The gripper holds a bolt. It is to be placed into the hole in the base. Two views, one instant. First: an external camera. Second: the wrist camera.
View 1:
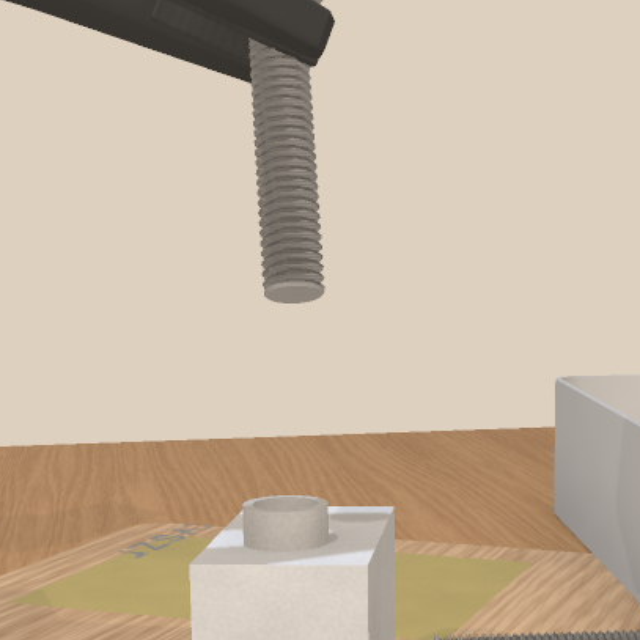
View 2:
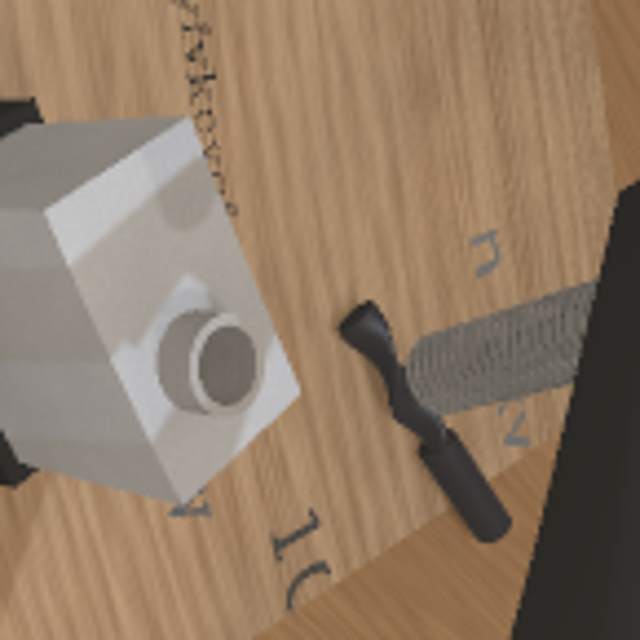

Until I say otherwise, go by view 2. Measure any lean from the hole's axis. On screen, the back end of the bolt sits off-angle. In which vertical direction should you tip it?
Down
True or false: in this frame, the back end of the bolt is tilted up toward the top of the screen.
True
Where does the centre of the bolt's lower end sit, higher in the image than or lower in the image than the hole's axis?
higher
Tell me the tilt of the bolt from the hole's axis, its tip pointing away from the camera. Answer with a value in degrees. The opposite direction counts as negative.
+17.3
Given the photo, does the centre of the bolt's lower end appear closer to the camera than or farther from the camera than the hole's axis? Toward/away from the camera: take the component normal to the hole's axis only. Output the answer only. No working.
farther
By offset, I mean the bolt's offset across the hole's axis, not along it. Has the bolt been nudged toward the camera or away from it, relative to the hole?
Away from it
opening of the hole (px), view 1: (285, 503)
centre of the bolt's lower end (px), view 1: (294, 294)
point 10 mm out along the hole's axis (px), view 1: (284, 453)
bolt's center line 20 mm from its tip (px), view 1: (288, 196)
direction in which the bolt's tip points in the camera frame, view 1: [0.09, 0.98, -0.18]
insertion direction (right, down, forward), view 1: [-0.01, 0.99, 0.17]
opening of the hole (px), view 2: (228, 365)
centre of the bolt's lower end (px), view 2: (439, 374)
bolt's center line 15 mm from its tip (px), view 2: (506, 355)
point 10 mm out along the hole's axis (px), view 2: (273, 371)
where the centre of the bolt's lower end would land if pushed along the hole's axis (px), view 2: (235, 353)
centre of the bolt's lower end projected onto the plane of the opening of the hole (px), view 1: (298, 502)
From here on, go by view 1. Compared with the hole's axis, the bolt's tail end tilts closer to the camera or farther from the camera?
farther
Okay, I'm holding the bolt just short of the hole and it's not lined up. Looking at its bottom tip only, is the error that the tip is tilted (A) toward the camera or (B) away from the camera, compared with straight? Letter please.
A
